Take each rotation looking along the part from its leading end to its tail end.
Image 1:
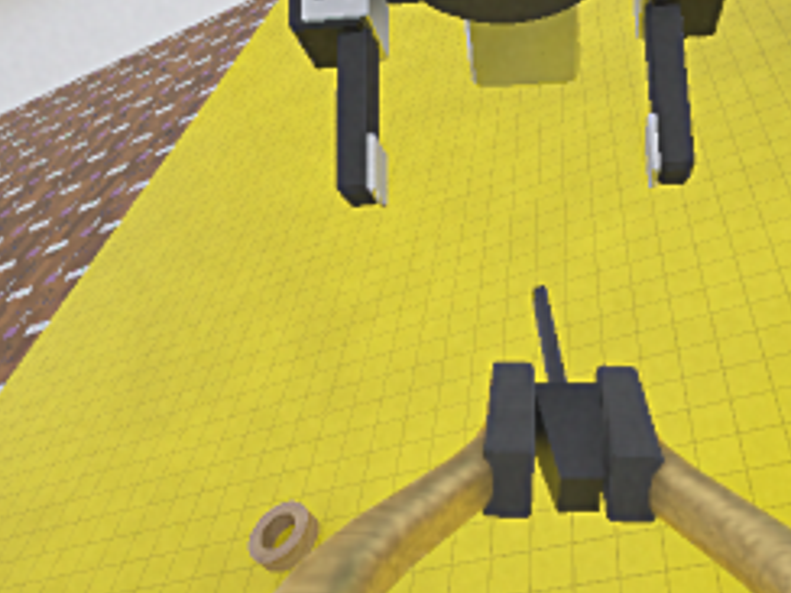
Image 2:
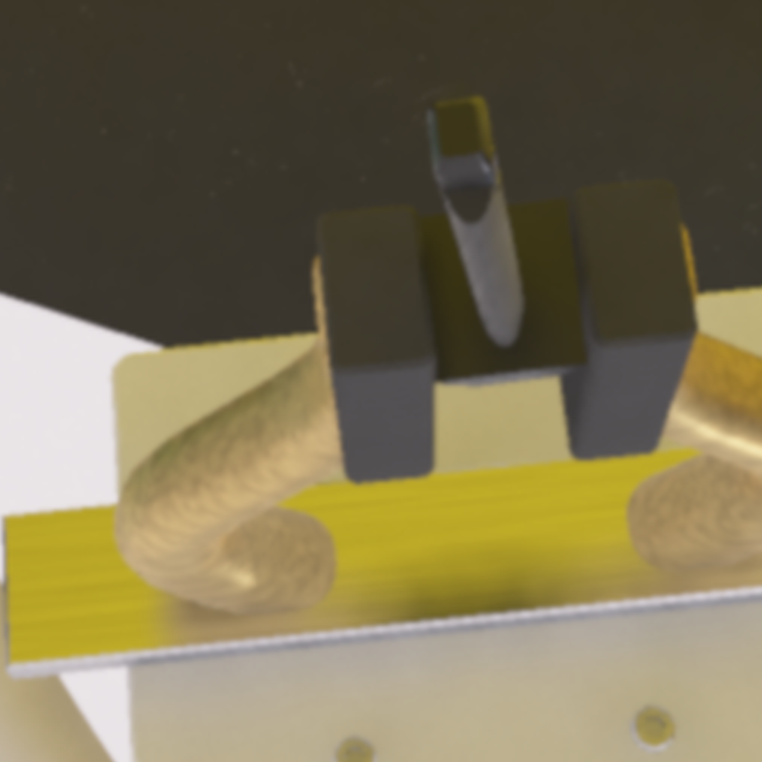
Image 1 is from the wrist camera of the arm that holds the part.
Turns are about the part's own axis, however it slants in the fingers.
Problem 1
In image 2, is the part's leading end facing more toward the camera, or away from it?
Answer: toward

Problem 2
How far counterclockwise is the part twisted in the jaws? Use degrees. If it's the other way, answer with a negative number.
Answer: 0
